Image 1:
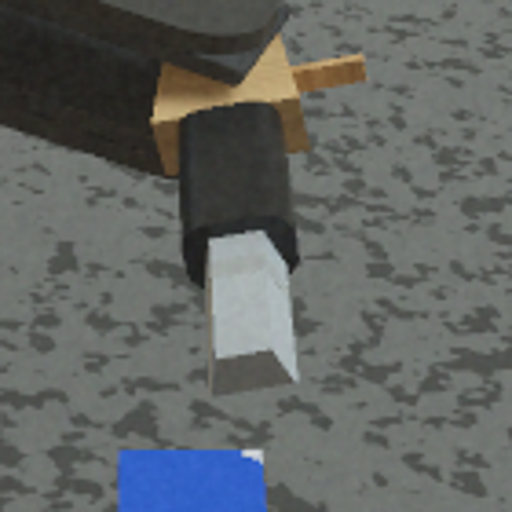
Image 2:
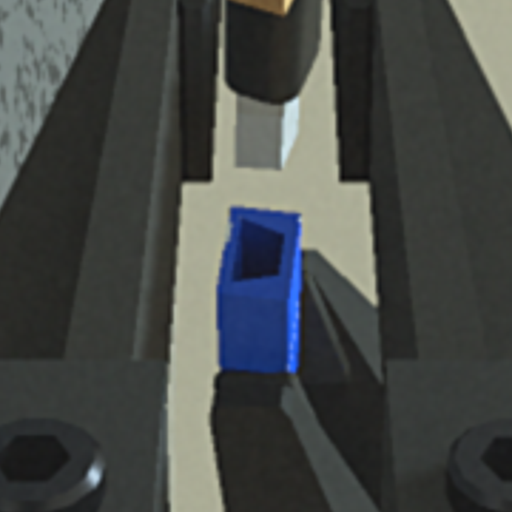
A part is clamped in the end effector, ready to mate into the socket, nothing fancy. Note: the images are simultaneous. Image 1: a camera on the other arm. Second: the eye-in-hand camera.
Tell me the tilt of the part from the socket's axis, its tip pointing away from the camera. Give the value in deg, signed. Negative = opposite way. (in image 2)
0.3
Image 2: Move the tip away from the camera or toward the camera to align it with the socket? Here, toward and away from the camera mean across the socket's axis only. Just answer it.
Toward
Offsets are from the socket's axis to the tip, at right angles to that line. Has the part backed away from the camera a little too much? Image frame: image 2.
Yes
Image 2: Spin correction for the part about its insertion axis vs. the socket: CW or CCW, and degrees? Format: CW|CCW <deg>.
CCW 12.9
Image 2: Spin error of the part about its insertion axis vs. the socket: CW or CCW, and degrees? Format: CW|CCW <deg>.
CW 12.9
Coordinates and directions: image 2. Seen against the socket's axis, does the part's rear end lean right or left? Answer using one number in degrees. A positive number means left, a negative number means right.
-1.3
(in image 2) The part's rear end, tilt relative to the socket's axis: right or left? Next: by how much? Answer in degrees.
Right, 1.3°
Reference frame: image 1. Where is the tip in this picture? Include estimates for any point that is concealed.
[249, 372]
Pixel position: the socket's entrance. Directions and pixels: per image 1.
[189, 485]
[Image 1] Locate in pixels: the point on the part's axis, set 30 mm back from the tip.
[231, 126]
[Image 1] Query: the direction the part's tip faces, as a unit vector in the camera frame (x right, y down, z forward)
[0.06, 0.57, -0.82]
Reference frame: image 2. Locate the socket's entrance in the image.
[259, 252]
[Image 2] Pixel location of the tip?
[268, 146]
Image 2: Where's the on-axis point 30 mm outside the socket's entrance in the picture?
[257, 60]
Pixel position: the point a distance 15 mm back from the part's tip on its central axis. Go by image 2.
[272, 47]
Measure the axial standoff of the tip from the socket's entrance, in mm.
10.8 mm
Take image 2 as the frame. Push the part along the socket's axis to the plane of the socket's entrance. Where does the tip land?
[268, 211]
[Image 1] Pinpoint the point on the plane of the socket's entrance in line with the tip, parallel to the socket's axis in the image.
[257, 481]
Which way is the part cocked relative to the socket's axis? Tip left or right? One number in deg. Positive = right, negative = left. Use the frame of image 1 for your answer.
0.0
